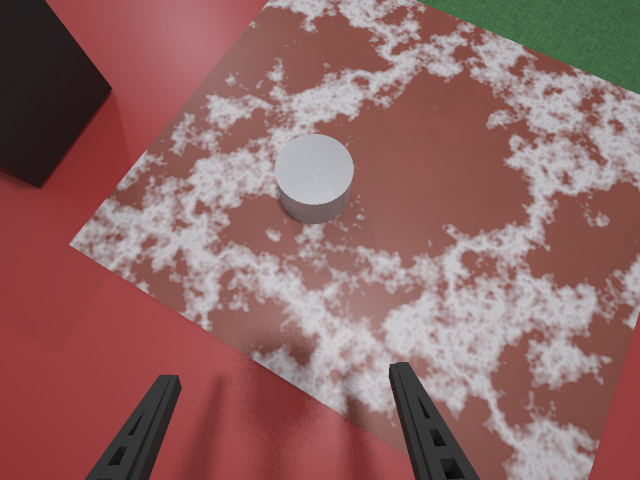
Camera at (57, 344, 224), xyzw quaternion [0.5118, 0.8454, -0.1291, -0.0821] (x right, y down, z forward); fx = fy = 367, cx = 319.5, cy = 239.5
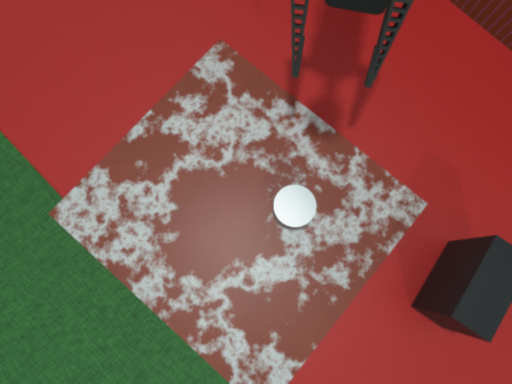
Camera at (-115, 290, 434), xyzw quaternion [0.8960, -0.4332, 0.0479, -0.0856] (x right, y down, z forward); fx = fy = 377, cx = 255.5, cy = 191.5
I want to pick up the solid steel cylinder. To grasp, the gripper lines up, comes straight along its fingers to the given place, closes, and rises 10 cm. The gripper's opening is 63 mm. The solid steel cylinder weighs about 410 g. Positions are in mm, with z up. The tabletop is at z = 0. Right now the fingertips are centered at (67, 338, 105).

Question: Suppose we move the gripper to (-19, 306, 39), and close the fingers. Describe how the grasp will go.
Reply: The fingers miss it, and close on air.
